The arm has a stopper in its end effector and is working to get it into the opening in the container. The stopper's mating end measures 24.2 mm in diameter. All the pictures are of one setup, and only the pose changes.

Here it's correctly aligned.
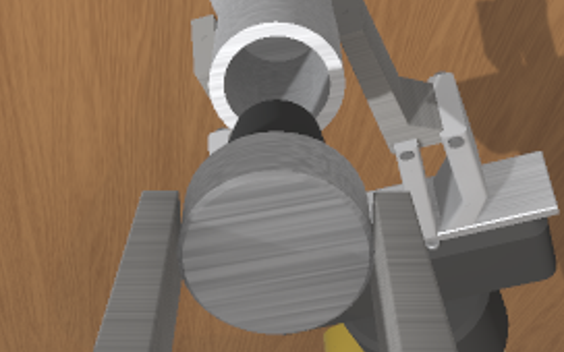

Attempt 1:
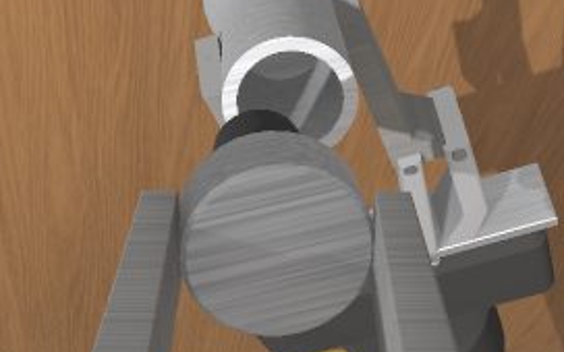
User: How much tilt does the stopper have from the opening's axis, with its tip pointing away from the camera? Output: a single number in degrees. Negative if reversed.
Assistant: 1.7
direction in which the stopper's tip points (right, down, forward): [-0.12, -0.36, 0.93]

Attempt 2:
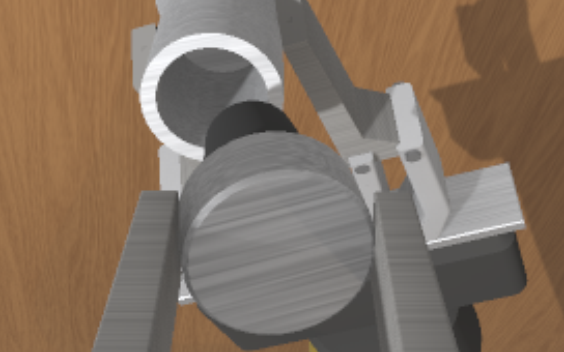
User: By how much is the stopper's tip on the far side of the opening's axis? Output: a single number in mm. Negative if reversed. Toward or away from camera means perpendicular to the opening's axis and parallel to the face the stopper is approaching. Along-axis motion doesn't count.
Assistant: 1
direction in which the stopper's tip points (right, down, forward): [-0.16, -0.42, 0.89]

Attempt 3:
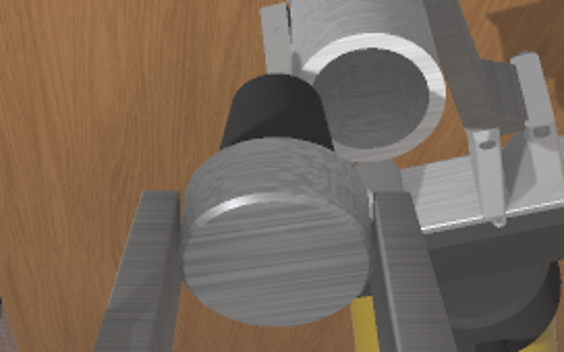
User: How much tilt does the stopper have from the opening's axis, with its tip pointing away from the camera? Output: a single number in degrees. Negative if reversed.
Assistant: -6.3
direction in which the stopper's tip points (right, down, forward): [-0.01, -0.61, 0.79]

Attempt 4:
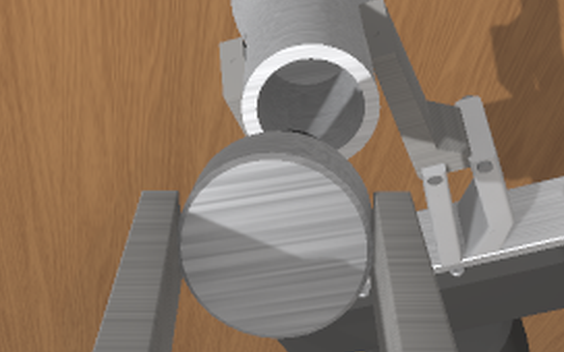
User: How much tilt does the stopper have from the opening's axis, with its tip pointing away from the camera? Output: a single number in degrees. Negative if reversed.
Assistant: 11.2
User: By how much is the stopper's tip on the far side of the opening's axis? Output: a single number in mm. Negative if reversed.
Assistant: 4
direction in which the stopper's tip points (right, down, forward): [0.07, -0.22, 0.97]

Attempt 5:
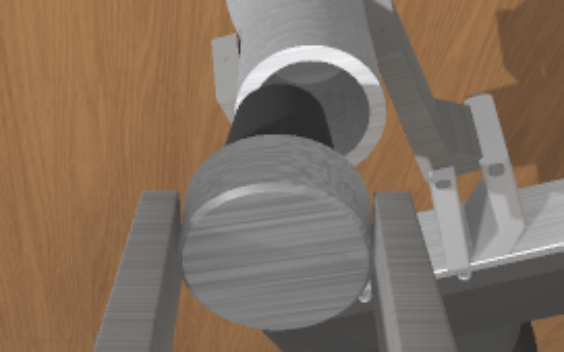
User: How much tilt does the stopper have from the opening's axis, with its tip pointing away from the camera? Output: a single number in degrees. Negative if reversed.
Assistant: -7.5
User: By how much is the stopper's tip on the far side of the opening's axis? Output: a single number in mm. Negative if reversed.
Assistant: 0
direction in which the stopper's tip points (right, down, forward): [0.01, -0.54, 0.84]

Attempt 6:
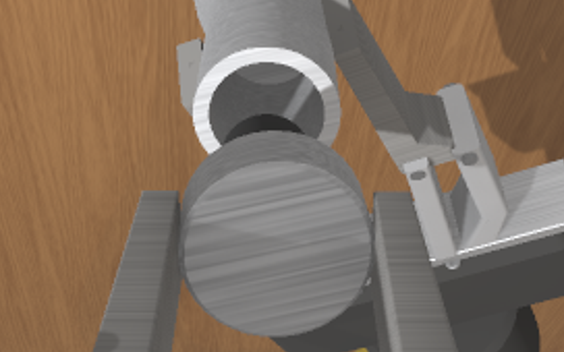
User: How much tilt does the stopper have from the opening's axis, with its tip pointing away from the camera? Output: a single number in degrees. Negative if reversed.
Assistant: 6.3
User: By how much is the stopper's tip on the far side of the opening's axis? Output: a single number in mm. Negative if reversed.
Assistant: 6
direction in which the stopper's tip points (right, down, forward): [-0.07, -0.33, 0.94]

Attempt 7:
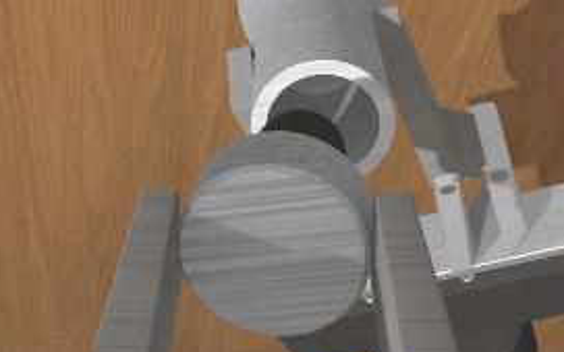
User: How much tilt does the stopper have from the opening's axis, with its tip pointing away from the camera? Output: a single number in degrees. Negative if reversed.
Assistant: 4.5
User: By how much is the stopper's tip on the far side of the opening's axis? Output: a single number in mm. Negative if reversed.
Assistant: 0
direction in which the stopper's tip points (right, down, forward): [0.13, -0.36, 0.92]
